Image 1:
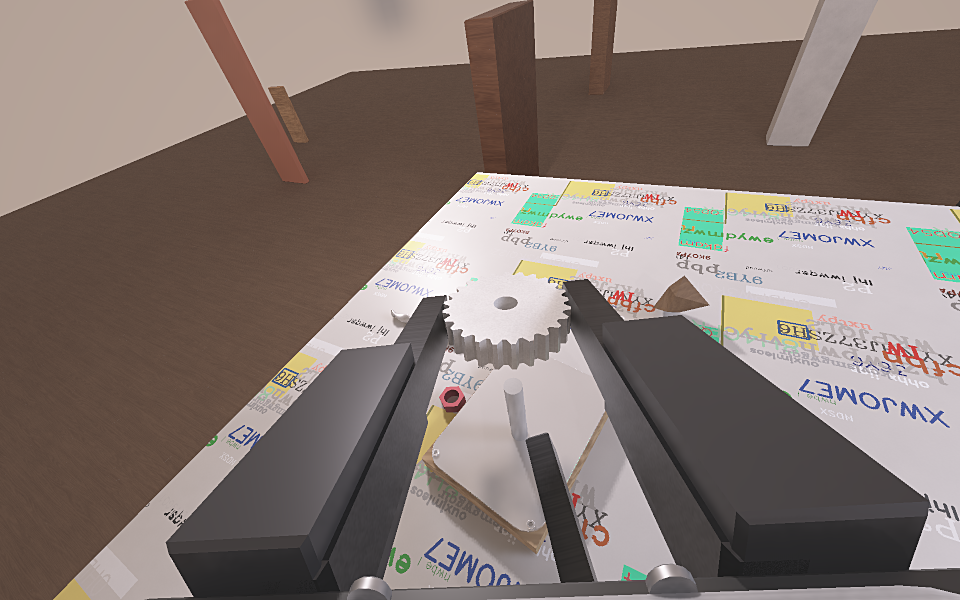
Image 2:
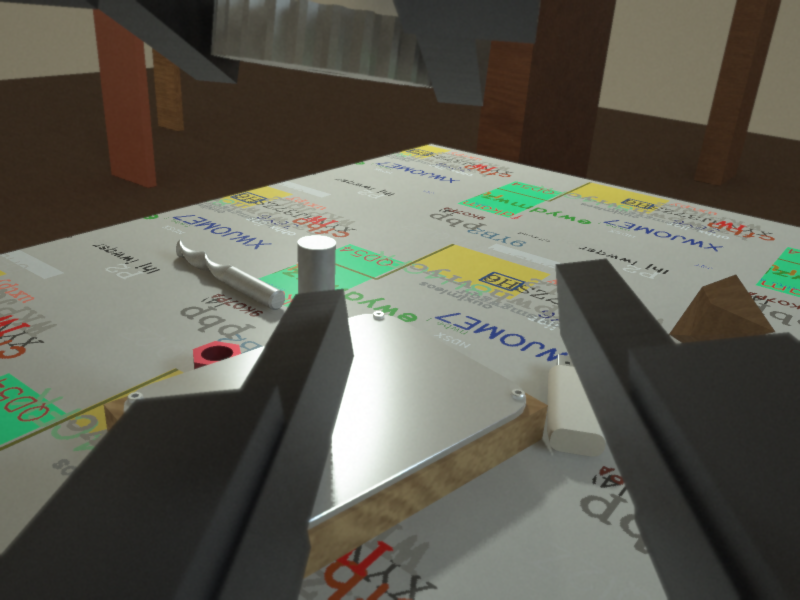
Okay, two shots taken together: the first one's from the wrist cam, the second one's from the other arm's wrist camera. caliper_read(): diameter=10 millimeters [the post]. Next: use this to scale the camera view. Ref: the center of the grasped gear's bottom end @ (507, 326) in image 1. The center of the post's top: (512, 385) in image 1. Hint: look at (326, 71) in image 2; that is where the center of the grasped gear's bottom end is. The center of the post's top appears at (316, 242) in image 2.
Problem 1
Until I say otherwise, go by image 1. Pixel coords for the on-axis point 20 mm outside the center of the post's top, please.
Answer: (509, 362)
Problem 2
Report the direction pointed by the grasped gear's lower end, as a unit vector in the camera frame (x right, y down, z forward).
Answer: [0.09, 0.83, 0.54]
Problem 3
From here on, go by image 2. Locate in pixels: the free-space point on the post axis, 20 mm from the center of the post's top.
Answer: (317, 167)
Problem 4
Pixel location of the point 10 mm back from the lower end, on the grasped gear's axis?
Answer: (330, 28)
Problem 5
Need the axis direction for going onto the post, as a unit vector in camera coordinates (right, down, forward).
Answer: [-0.06, 0.90, 0.42]
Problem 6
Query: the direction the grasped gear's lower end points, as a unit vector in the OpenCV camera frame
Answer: [-0.14, 0.95, 0.27]
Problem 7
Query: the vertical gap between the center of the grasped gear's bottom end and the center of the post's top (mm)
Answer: 43
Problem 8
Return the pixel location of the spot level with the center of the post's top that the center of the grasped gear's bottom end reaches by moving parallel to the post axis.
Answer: (323, 239)
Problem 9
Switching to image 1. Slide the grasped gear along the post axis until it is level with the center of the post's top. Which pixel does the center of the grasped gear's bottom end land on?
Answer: (514, 381)
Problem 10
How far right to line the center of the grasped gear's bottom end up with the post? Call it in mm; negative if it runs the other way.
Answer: -1
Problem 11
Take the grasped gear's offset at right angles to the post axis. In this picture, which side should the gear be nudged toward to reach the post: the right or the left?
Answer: It should be nudged toward the left.
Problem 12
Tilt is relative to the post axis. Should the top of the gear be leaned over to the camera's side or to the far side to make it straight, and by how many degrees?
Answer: To the camera's side, 10.2 degrees.
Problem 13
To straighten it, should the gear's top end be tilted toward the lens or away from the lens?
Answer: Toward the lens, 10.2 degrees.
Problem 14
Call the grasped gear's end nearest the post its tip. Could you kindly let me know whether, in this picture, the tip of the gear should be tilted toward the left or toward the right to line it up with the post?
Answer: The tip should be tilted toward the right.
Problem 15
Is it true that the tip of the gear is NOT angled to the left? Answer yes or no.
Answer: no
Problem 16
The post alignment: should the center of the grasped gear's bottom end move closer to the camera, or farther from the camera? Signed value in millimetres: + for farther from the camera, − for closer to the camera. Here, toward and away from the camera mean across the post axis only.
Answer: -3
